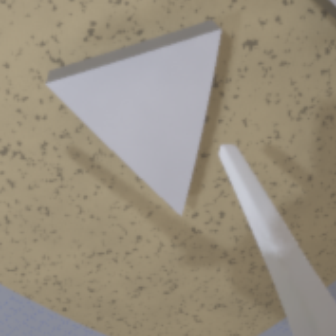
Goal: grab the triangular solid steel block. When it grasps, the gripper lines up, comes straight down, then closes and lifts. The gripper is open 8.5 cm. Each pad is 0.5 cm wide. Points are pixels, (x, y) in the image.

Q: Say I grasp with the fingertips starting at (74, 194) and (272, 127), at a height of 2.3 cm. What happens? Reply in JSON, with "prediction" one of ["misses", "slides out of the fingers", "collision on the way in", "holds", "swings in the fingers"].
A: {"prediction": "misses"}
